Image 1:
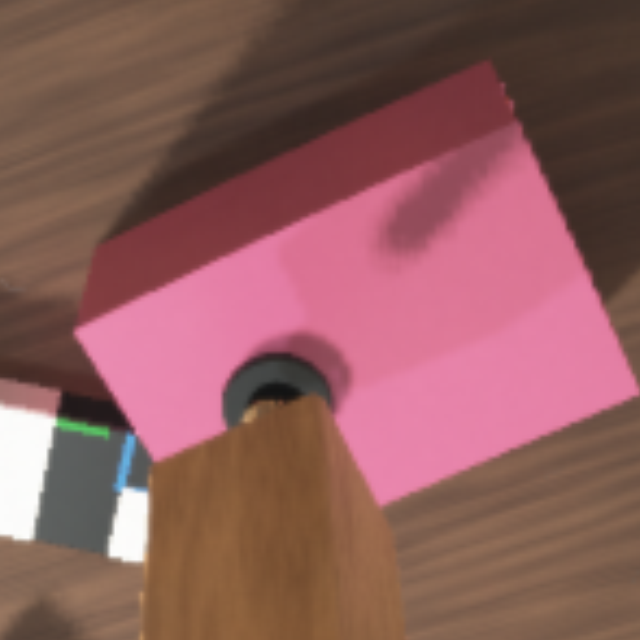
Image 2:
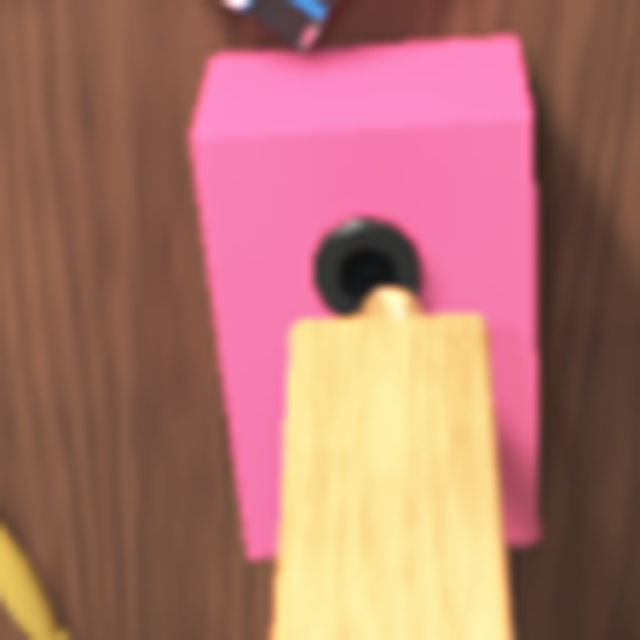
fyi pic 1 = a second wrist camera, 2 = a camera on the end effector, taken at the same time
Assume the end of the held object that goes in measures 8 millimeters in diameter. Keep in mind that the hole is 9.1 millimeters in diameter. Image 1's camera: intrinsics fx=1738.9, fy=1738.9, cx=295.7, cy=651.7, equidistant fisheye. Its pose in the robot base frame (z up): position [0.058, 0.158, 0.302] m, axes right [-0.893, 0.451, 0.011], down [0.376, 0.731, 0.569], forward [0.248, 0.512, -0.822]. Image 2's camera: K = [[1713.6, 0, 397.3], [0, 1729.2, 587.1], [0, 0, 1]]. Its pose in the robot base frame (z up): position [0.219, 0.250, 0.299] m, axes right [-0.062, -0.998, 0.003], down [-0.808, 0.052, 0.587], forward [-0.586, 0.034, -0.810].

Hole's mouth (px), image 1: (277,409)
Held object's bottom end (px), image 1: (269,423)
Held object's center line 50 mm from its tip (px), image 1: (277,614)
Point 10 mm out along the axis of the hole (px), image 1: (277,440)
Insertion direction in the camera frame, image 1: [-0.01, -0.57, 0.82]
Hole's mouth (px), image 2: (367,276)
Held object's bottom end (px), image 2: (391,313)
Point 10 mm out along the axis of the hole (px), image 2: (366,307)
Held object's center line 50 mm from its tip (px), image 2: (394,521)
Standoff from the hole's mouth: 11.1 mm
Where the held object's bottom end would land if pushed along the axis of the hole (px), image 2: (391,278)
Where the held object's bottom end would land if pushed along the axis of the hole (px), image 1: (269,388)

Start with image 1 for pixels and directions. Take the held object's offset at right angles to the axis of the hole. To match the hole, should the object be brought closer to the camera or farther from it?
Farther

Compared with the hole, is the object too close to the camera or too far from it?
Too close

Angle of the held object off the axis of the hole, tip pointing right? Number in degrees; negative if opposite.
-1

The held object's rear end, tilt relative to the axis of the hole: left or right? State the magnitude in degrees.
Right, 1 deg
